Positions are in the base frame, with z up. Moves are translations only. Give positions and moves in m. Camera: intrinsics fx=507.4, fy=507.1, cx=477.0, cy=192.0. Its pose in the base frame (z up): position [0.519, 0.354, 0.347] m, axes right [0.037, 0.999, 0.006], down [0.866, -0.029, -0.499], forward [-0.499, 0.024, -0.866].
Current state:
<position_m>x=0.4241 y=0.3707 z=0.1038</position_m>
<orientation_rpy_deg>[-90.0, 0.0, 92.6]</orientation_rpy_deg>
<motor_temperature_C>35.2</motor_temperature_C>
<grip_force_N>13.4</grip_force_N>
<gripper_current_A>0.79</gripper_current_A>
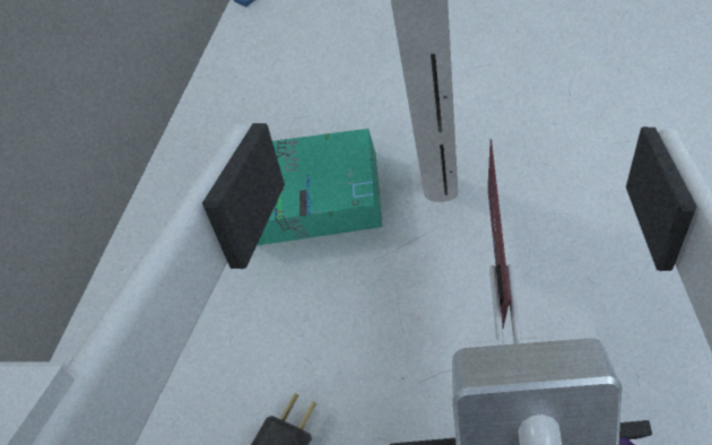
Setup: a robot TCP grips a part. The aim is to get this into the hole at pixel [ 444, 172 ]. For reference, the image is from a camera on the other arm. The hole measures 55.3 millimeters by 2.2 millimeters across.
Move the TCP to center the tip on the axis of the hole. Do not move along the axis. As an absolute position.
x=0.4253 y=0.3448 z=0.0974
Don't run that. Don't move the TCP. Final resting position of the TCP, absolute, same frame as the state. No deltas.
x=0.4241 y=0.3707 z=0.1038
